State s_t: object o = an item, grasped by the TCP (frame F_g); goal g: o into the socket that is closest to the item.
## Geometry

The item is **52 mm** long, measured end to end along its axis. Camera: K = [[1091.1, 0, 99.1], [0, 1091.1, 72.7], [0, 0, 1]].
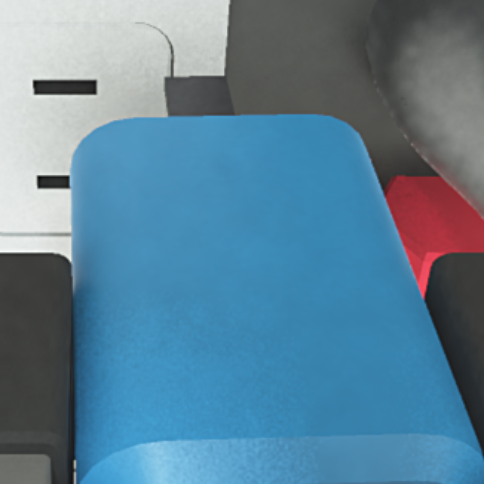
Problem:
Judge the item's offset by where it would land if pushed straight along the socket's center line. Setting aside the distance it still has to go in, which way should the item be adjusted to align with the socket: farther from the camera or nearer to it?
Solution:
Farther

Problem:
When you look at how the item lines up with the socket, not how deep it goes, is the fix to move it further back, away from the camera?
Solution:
Yes

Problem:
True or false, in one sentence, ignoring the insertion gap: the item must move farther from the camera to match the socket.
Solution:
True, it must move farther from the camera.

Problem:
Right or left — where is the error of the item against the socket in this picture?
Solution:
Right

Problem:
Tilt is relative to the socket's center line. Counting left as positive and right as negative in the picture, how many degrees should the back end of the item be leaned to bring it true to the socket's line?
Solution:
2°

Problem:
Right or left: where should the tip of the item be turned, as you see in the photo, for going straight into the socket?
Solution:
right

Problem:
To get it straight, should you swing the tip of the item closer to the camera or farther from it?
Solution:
farther
